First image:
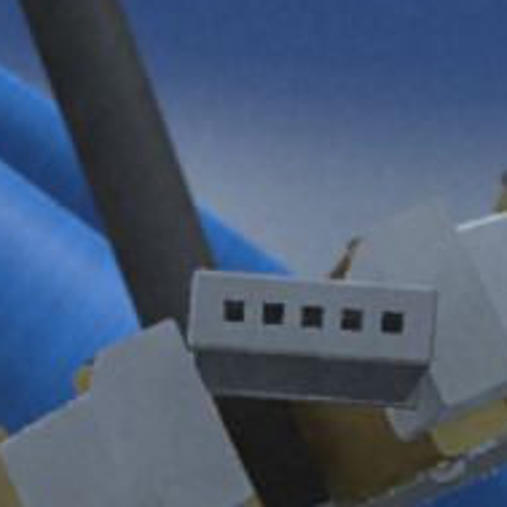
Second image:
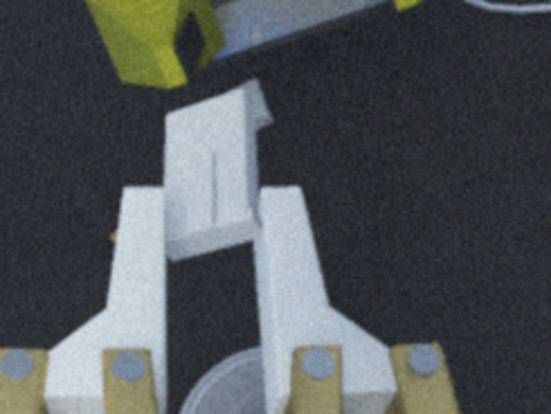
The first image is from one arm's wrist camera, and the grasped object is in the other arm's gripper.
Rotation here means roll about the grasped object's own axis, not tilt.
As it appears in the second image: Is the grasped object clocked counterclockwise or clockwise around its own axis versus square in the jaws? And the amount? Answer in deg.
29° counterclockwise
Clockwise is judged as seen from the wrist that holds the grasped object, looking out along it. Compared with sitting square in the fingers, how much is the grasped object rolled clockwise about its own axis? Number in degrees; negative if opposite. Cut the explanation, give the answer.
-29
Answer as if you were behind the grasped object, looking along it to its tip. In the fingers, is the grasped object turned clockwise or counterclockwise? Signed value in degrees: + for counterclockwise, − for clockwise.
29
